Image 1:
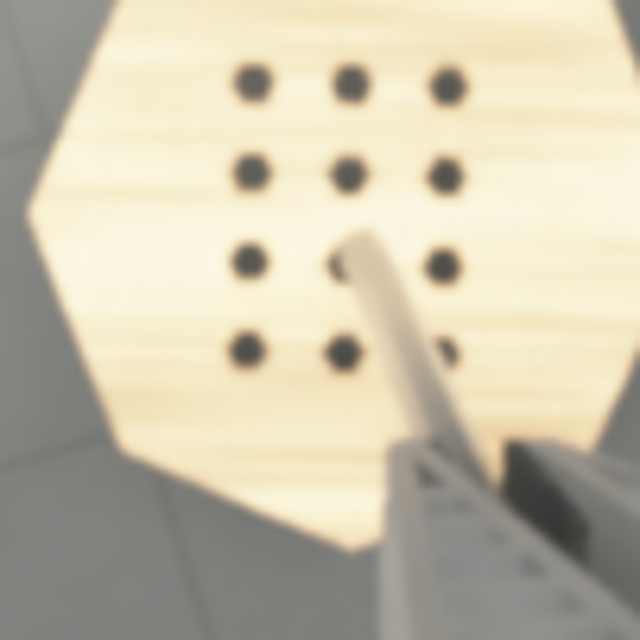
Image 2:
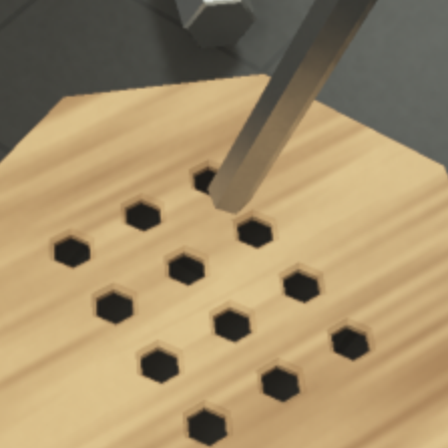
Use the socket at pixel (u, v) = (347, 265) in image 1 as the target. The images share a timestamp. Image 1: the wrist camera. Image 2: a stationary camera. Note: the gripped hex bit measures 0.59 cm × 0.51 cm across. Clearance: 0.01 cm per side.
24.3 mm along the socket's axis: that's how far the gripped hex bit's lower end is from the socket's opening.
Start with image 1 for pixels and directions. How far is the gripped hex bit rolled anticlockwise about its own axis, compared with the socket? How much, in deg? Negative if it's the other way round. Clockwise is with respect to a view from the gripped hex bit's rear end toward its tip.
16
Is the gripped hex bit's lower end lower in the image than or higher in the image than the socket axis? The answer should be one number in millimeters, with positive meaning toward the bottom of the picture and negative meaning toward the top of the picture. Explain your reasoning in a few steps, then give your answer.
Tip at (361, 248), socket at (347, 265)
Gap along the axis ≈ 24.3 mm
Pushed straight in, it lands at (347, 228)
Its miss has a component of 36.6 px toward the top of the picture
Scale that way ≈ 7.69 px/mm
Offset = 36.6 / 7.69 = 4.8 mm
Final answer: -4.8
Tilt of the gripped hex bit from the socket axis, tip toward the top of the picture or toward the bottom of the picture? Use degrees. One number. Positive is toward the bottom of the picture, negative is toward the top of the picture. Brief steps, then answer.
Tip at (361, 248)
50 mm back along its center line: (440, 427)
If it were straight, that would be at (402, 306)
The difference has a component of 123.6 px toward the bottom of the picture
At about 10.86 px/mm, that's 123.6 / 10.86 = 11.4 mm
Its rear end leans asin(11.4 / 50) = 13° that way, so its tip points toward the top of the picture
Final answer: -13
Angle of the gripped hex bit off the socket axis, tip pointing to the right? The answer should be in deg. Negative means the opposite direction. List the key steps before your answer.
Tip at (361, 248)
50 mm back along its center line: (440, 427)
If it were straight, that would be at (402, 306)
The difference has a component of 44.0 px to the right
At about 10.86 px/mm, that's 44.0 / 10.86 = 4.1 mm
Its rear end leans asin(4.1 / 50) = 5° that way, so its tip points to the left
Final answer: -5
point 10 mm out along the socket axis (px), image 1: (353, 274)
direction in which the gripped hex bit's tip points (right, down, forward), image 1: [0.03, -0.32, 0.95]
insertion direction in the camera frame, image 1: [0.12, -0.10, 0.99]
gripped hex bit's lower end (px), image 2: (227, 196)
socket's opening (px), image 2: (232, 322)
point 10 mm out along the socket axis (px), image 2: (239, 282)
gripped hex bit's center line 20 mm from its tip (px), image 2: (276, 116)
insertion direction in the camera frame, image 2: [-0.07, 0.59, 0.81]
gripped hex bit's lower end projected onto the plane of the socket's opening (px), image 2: (212, 299)
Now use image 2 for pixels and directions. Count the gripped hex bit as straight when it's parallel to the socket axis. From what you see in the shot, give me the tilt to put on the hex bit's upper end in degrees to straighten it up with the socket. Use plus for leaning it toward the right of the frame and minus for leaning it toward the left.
-12°
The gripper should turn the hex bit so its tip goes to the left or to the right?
So the tip goes to the right.
